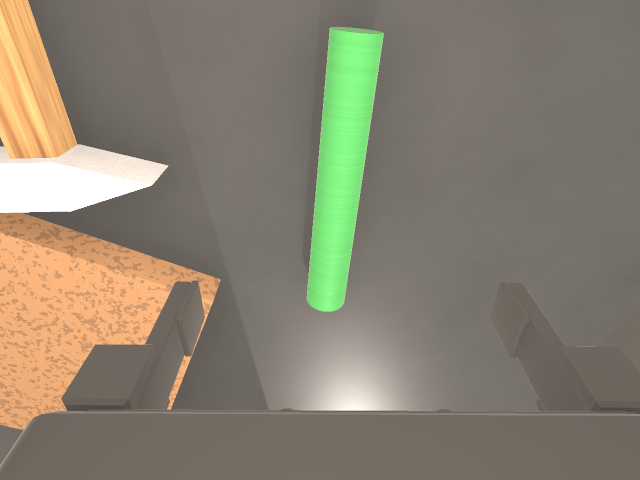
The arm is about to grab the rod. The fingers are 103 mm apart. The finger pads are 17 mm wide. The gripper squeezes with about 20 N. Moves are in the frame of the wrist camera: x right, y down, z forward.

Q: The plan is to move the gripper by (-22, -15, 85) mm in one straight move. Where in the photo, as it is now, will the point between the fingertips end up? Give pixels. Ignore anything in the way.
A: (299, 251)

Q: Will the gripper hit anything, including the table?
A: No.

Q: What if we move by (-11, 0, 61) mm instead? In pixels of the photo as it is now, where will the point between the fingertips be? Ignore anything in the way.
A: (318, 282)

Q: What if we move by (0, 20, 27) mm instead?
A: (343, 338)
